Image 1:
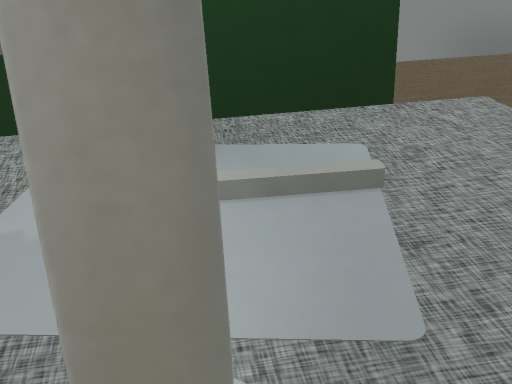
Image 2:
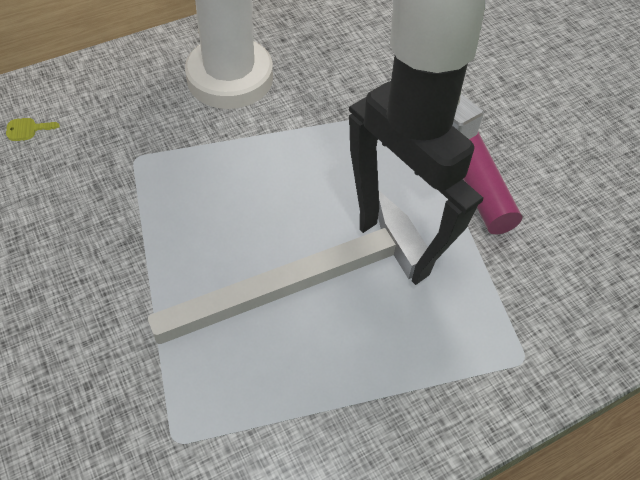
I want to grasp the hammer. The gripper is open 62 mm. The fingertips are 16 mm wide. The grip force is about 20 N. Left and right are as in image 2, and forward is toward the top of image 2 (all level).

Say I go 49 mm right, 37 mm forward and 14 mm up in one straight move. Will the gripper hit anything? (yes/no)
yes
